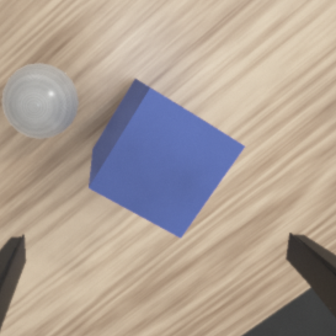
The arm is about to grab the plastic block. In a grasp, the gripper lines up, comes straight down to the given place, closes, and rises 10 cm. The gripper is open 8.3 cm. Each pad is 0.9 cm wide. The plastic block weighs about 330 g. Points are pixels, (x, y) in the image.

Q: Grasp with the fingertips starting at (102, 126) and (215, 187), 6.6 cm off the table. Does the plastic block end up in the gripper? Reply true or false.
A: true
